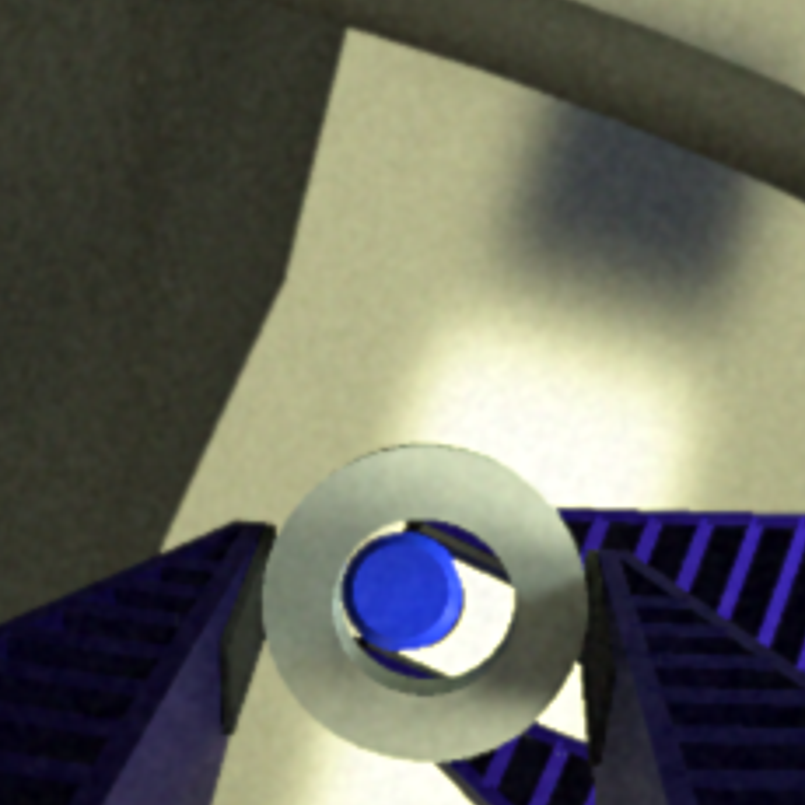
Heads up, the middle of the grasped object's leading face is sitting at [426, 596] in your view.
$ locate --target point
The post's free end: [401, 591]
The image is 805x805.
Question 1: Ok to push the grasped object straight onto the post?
Not yet. Swing the grasped object's tail end 12.0° up in the image, pivoting on its leading end. Shift the grasped object 4.1 mm left. Then push it straight on.

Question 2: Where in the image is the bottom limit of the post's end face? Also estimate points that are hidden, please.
[400, 638]

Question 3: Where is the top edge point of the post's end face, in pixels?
[401, 544]

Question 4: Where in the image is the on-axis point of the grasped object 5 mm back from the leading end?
[425, 603]

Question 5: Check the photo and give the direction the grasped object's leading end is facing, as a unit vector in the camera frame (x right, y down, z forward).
[0.03, 0.08, 1.00]

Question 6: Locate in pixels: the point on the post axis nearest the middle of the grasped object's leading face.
[395, 588]

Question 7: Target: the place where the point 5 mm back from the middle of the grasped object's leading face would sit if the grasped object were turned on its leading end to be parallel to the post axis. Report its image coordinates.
[425, 595]

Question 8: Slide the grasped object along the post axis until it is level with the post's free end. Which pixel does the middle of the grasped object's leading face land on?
[428, 598]
